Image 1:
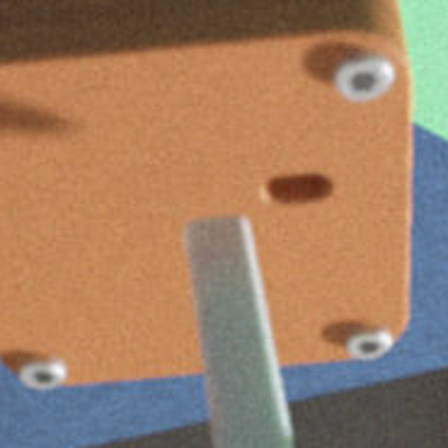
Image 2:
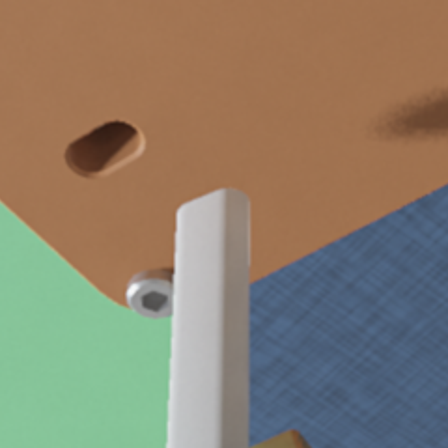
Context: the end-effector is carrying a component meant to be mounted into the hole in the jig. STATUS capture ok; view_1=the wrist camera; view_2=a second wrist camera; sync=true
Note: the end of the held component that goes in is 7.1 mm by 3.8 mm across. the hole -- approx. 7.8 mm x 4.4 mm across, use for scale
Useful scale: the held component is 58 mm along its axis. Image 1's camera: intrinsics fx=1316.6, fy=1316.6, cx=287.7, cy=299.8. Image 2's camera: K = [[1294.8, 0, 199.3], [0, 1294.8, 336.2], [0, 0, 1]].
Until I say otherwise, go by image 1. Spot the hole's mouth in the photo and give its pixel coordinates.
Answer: (297, 189)
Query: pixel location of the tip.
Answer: (215, 227)
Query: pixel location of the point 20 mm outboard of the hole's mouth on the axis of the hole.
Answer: (311, 331)
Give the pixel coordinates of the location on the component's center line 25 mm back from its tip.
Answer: (245, 403)
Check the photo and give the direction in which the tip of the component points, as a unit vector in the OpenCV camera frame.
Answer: [-0.16, -0.71, 0.69]
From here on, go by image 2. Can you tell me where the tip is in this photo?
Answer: (213, 204)
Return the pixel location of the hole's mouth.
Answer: (104, 149)
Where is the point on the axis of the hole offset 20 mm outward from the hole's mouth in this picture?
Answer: (87, 294)
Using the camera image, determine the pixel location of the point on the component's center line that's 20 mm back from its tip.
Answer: (209, 389)
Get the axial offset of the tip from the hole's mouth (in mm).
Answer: 9 mm
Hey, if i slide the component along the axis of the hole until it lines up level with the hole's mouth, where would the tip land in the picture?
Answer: (215, 142)
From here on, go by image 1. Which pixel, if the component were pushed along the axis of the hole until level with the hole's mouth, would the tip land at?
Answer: (212, 164)
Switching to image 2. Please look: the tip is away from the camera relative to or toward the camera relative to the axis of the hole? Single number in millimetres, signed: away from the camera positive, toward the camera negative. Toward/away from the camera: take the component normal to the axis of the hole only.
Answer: -2
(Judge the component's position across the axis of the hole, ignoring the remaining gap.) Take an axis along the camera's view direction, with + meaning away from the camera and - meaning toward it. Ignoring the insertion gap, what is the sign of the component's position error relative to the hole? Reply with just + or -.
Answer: -
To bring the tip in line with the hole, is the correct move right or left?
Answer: Left
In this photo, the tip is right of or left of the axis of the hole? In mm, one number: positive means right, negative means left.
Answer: 11
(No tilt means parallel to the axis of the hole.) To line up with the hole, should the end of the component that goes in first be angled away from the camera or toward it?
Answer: away
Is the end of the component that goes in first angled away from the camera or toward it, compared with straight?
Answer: toward
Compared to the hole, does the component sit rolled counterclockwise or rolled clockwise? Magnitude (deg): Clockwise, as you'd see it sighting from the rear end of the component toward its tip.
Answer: Clockwise, 3°
